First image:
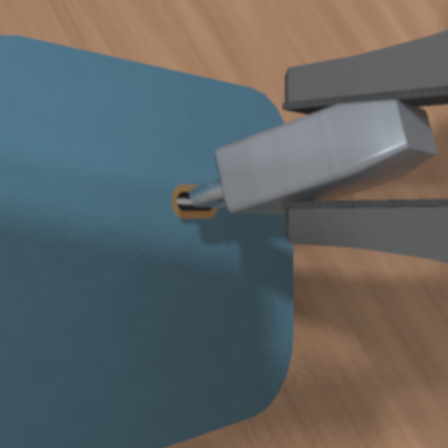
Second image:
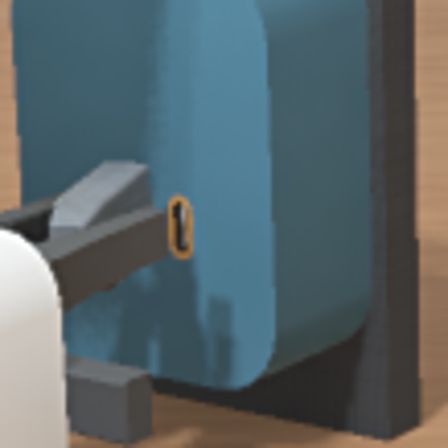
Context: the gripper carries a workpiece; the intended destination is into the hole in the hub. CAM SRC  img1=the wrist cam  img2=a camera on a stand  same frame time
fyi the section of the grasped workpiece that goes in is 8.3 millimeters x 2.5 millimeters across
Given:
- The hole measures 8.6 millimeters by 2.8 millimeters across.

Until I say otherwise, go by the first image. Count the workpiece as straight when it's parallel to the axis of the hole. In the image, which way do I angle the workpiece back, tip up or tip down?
Tip up
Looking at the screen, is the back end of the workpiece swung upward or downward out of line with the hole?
upward
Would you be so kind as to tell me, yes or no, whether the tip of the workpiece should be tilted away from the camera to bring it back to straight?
Yes
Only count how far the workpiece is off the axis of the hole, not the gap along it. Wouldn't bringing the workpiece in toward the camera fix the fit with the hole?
No
